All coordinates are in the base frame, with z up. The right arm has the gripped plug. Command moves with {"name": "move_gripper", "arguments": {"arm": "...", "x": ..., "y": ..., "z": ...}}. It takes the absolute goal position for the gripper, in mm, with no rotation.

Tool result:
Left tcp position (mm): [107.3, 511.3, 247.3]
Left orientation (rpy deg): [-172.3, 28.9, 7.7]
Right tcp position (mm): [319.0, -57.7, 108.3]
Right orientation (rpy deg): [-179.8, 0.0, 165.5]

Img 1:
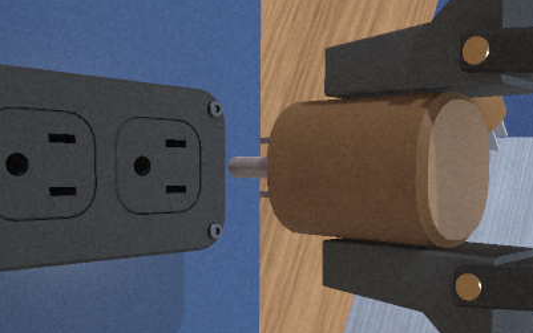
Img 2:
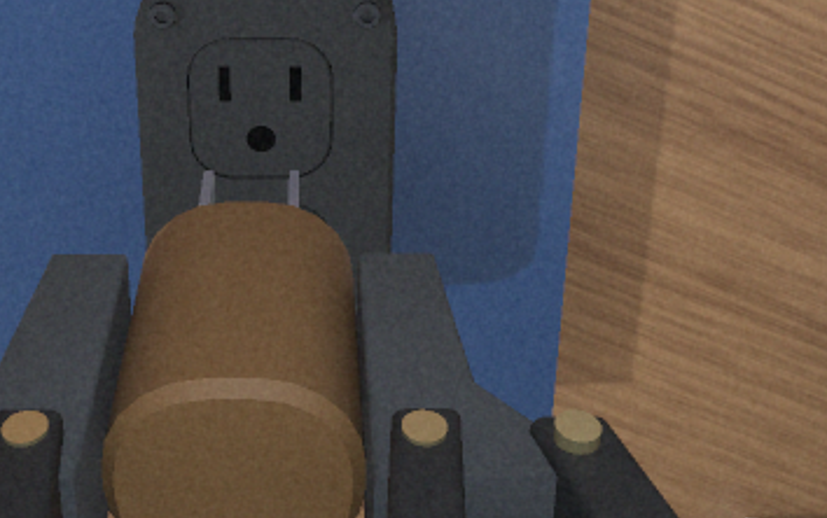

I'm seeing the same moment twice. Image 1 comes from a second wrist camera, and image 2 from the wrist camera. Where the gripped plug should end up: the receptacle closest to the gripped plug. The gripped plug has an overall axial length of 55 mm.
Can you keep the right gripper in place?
{"name": "move_gripper", "arguments": {"arm": "right", "x": 319.0, "y": -57.7, "z": 108.3}}
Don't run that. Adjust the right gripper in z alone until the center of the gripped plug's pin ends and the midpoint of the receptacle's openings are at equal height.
{"name": "move_gripper", "arguments": {"arm": "right", "x": 319.0, "y": -57.7, "z": 72.7}}
